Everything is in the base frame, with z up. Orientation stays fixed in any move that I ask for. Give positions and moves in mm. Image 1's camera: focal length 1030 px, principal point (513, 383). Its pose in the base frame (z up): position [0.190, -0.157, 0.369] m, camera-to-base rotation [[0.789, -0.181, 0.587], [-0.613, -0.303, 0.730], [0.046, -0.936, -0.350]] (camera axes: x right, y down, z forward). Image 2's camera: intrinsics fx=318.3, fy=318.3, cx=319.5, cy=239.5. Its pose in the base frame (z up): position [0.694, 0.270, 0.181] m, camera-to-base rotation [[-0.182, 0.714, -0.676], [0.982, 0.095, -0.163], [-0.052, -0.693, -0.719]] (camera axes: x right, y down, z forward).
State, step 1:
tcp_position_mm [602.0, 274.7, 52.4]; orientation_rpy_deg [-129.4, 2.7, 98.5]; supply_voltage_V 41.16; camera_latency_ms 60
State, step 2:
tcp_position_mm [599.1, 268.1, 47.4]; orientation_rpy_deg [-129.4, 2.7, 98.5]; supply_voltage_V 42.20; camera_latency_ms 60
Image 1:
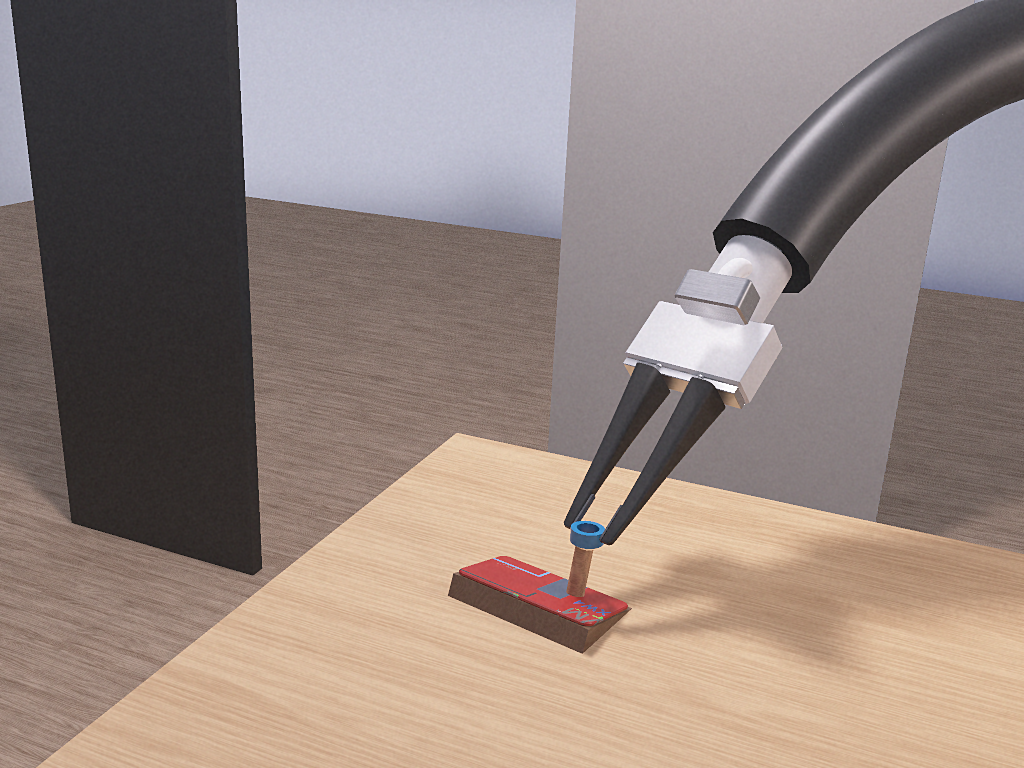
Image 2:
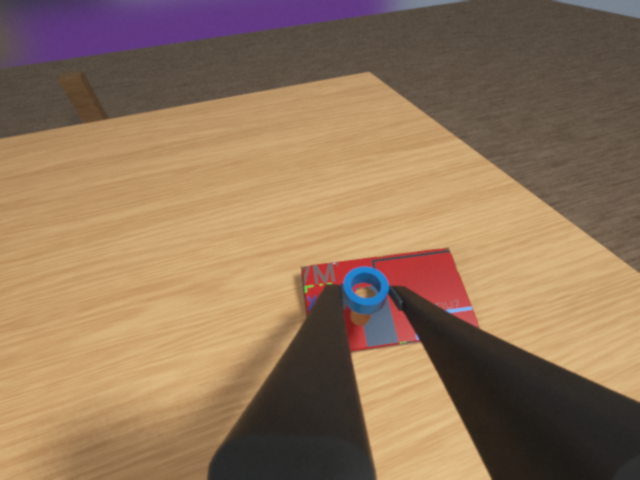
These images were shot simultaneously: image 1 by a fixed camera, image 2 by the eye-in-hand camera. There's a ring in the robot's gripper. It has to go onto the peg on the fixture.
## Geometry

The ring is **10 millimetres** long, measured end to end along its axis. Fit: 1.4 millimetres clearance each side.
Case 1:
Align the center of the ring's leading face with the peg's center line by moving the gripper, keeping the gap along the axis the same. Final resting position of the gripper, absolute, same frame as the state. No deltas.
[598.9, 269.0, 47.4]
